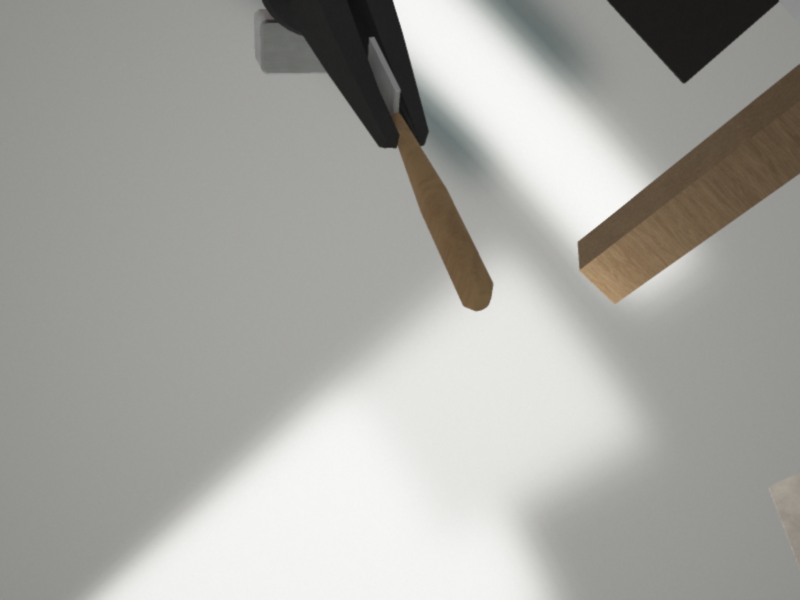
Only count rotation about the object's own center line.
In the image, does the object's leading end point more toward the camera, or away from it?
Toward

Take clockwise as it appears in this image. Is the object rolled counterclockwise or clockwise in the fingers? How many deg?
Counterclockwise, 7 degrees

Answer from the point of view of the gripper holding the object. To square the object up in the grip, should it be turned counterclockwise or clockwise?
Counterclockwise
